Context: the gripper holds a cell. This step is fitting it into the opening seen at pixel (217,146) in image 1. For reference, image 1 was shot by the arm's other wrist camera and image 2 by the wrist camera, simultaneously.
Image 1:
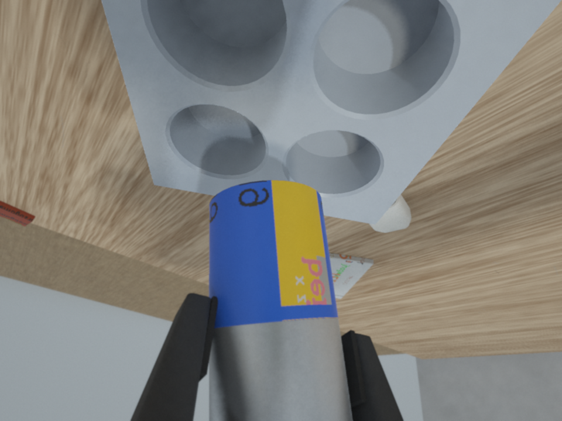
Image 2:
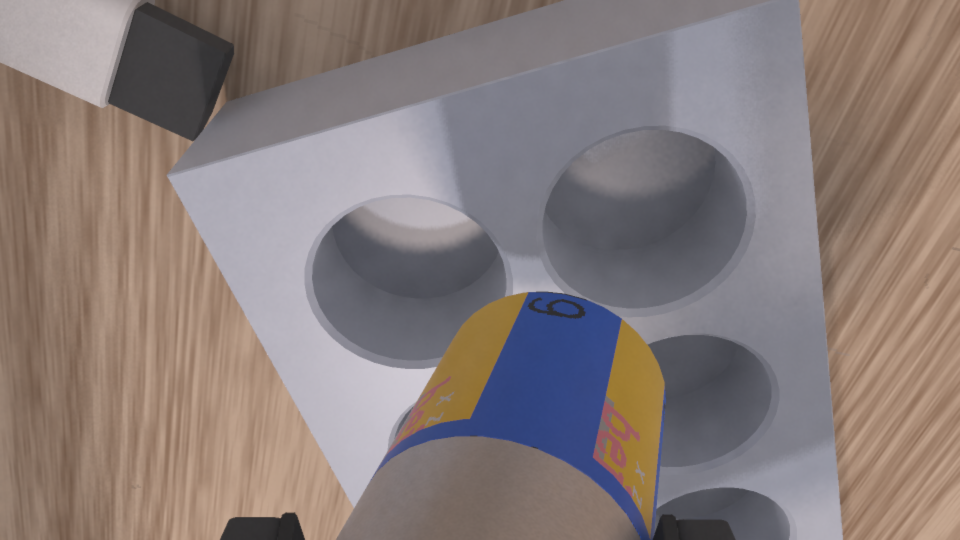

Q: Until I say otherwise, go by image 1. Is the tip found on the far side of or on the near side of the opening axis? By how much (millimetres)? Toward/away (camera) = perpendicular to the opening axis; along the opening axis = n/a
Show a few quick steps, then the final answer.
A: Image 1: tip at [265, 204], opening at [217, 146]
Image 2: tip at [552, 389], opening at [645, 228]
Let g be the gap along the axis, d the offset away from image 1's camera, and s the offset to the right in image 1
s ≈ 19.2 mm
In image 1 it looks 11.8 mm out along the axis: 0.74 g + 0.67 d - 0.07 s = 11.8
In image 2 it looks 17.9 mm out along the axis: 0.52 g - 0.84 d - 0.17 s = 17.9
Solving: g = 26.0 mm, d = -9.1 mm
=> Near side, 9.1 mm
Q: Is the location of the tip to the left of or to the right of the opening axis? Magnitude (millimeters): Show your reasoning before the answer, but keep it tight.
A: Tip at [265, 204], opening at [217, 146]
Gap along the axis ≈ 26.1 mm
Pushed straight in, it lands at [275, 142]
Its miss has a component of 55.6 px right
Scale that way ≈ 2.89 px/mm
Offset = 55.6 / 2.89 = 19.2 mm
=> Right, 19.2 mm
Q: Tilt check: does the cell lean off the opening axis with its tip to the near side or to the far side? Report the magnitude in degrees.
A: Near side, 9 degrees
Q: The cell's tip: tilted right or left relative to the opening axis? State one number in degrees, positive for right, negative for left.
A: -13
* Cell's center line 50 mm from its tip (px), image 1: [279, 396]
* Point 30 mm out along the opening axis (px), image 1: [196, 216]
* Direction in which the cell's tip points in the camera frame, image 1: [-0.08, -0.93, 0.36]
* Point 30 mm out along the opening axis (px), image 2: [684, 336]
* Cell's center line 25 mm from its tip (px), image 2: [514, 505]
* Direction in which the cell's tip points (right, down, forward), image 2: [0.25, -0.41, 0.88]
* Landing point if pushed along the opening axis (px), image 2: [541, 291]
